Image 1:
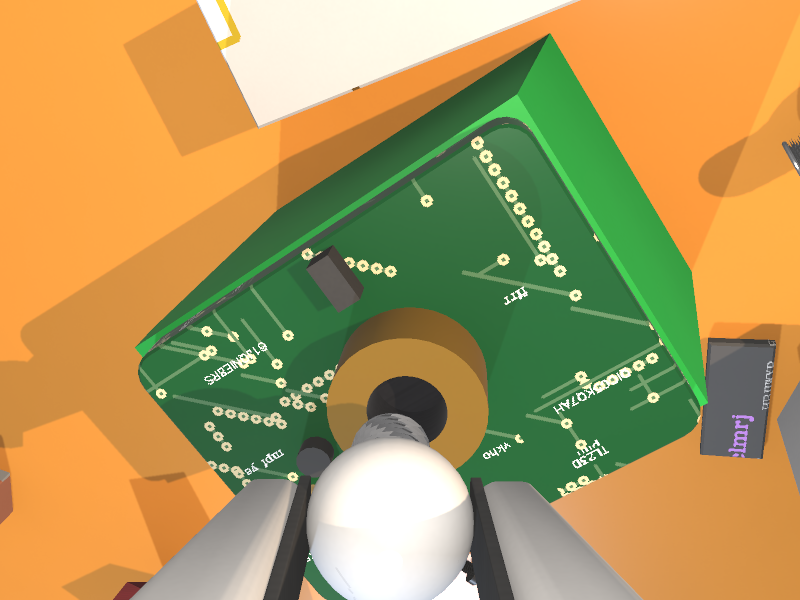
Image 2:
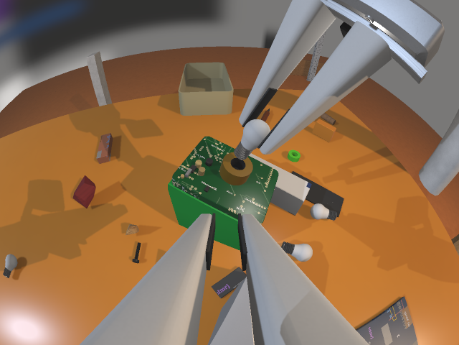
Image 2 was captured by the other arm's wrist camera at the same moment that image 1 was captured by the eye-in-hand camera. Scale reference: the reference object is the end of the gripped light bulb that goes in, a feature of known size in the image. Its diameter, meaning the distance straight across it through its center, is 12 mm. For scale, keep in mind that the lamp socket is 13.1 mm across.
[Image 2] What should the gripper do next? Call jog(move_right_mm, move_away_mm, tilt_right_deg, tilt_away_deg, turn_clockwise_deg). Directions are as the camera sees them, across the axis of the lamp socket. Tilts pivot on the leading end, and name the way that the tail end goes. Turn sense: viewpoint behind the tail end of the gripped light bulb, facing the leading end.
jog(1.7, -0.5, -11, -6, 0)
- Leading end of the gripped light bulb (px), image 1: (391, 449)
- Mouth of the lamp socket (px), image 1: (406, 412)
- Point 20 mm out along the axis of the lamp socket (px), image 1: (396, 483)
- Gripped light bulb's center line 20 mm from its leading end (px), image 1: (390, 504)
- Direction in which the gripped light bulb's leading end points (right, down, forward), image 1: [-0.01, -0.17, 0.99]
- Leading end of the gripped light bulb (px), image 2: (240, 154)
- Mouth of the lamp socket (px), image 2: (238, 163)
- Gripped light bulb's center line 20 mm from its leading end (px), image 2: (253, 137)
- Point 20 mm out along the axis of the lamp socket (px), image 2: (245, 147)
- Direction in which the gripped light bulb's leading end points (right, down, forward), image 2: [-0.45, 0.58, 0.68]
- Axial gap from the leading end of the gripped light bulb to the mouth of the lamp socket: 10.2 mm
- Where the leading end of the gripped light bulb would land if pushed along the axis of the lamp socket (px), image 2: (236, 162)
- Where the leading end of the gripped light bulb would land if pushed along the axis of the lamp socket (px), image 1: (396, 415)
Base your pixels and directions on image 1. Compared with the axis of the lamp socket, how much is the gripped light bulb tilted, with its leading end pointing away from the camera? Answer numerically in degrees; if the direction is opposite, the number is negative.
12
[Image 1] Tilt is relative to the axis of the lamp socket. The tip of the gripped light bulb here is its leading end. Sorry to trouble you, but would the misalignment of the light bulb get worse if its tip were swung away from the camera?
Yes
